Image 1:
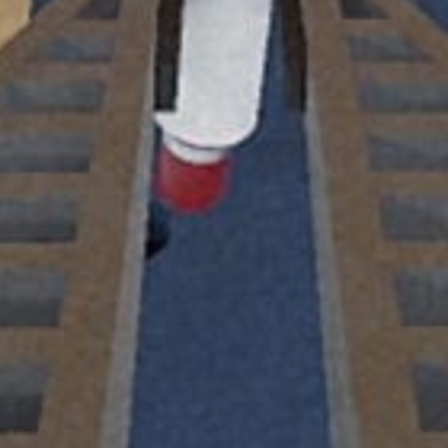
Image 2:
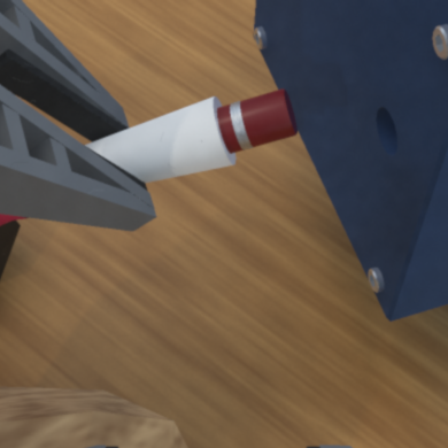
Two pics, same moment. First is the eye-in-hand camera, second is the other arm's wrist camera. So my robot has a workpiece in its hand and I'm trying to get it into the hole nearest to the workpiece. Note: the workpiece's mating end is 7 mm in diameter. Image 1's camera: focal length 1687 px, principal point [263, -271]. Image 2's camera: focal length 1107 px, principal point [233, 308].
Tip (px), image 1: [188, 187]
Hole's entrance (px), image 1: [138, 228]
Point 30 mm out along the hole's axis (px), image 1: [110, 81]
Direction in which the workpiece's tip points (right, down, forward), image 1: [-0.17, 0.88, 0.45]
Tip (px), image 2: [290, 111]
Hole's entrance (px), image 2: [386, 131]
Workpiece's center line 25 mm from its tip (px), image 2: [129, 158]
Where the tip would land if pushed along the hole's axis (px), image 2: [372, 90]
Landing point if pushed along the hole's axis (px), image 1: [196, 245]
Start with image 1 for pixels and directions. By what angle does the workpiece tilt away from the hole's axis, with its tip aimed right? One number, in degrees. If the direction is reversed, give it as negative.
-15
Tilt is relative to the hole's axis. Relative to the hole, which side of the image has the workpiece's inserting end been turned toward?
Left
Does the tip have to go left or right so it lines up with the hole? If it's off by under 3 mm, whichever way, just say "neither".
Left
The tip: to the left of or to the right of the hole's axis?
Right
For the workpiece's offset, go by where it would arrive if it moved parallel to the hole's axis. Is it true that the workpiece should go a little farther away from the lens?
Yes
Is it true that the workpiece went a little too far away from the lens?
No
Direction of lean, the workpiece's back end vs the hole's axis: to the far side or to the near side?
Far side
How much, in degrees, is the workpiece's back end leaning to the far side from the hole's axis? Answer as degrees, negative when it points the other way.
18
